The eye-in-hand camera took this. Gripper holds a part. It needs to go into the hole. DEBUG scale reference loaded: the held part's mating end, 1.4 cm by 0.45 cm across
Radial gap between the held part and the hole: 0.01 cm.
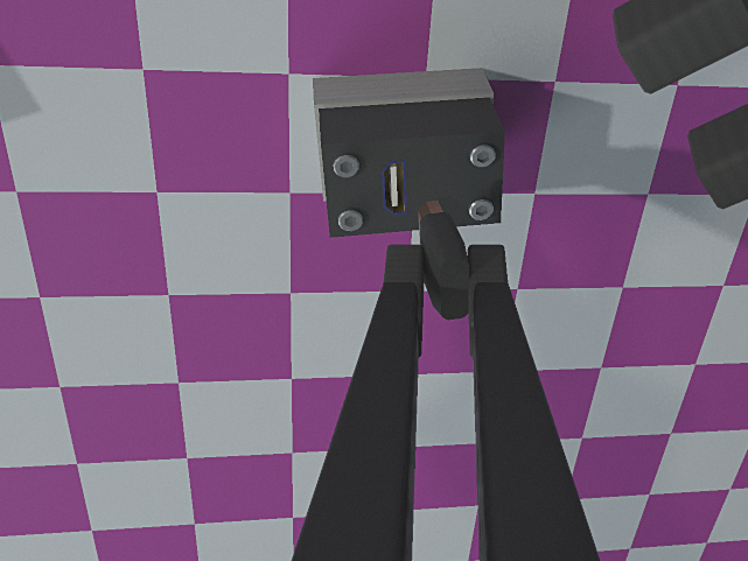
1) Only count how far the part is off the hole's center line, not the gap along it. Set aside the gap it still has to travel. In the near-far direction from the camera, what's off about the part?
It's too far from the camera.
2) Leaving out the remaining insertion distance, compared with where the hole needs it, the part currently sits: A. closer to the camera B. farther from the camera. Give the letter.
B
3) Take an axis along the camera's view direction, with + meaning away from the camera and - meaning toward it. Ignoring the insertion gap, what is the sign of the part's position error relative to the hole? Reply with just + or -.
+
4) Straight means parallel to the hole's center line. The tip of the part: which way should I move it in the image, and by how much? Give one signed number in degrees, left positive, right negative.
-5°
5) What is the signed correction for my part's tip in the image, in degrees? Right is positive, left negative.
5°
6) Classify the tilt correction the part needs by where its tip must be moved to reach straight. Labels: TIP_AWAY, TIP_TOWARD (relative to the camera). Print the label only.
TIP_TOWARD
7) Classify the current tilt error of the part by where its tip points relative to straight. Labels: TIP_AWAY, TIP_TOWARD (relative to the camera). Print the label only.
TIP_AWAY
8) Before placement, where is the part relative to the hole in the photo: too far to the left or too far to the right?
It's too far to the right.
